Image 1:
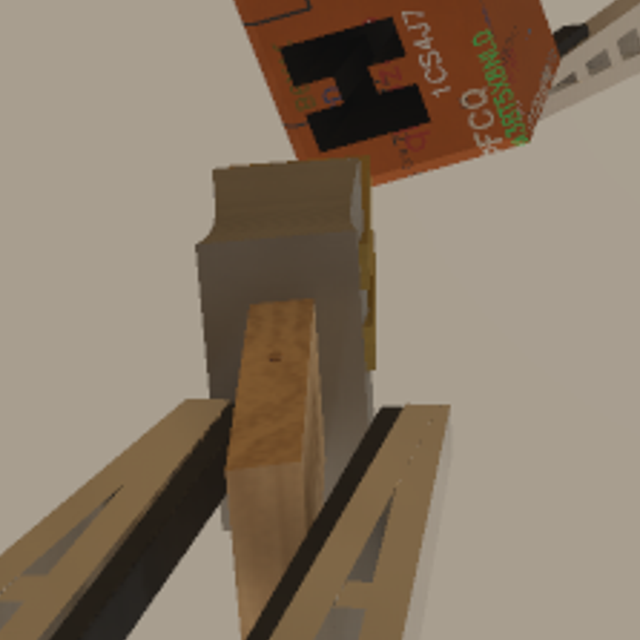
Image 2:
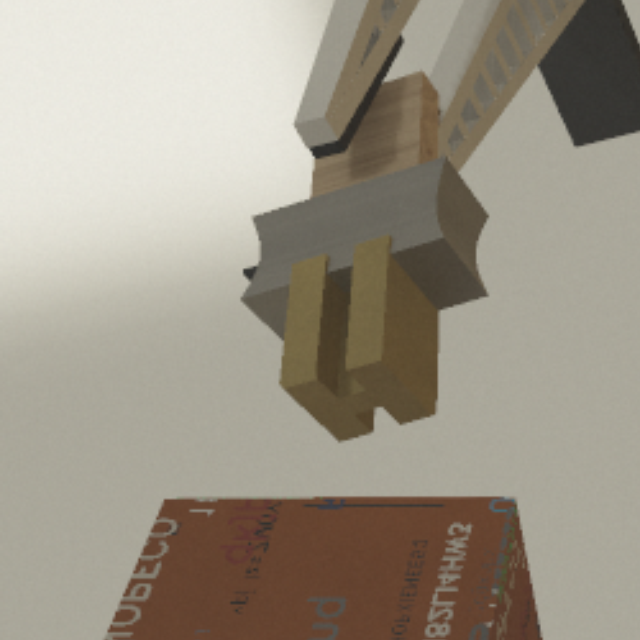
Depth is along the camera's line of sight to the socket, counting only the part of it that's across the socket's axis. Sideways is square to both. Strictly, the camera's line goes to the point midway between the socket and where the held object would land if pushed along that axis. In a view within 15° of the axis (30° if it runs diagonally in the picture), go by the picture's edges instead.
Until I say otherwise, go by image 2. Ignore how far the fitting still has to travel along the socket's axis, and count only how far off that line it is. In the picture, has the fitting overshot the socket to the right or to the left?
It has overshot to the left.
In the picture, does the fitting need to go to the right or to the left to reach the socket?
It needs to go to the right.
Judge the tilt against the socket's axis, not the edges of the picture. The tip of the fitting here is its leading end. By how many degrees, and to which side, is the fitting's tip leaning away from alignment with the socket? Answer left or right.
11 degrees, right
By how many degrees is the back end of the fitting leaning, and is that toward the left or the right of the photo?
11°, toward the left.
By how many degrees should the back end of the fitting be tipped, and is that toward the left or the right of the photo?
11°, toward the right.
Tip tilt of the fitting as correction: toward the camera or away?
As correction, the tip should be tilted 7° toward the camera.
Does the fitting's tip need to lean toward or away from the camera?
It needs to lean toward the camera.
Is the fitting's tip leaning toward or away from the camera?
It's leaning away from the camera.
